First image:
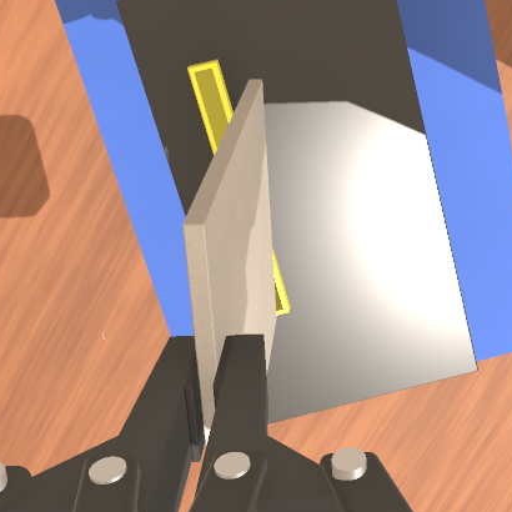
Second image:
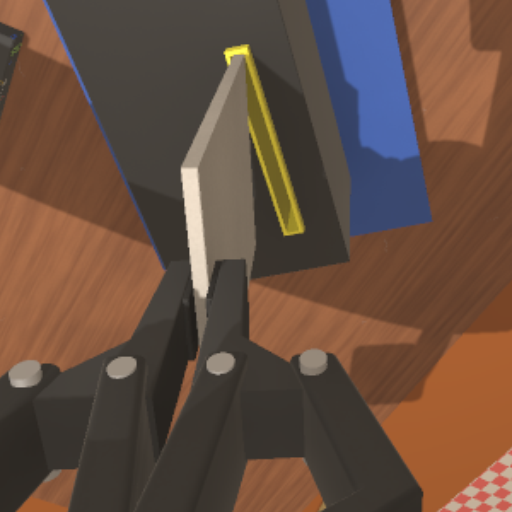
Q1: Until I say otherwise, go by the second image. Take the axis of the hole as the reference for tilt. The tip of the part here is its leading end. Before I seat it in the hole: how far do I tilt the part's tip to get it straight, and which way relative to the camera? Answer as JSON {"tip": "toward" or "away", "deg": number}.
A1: {"tip": "toward", "deg": 6.2}

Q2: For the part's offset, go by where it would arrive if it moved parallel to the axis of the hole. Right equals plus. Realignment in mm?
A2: 6.2 mm

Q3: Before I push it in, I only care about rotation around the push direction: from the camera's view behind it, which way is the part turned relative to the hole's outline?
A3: Clockwise
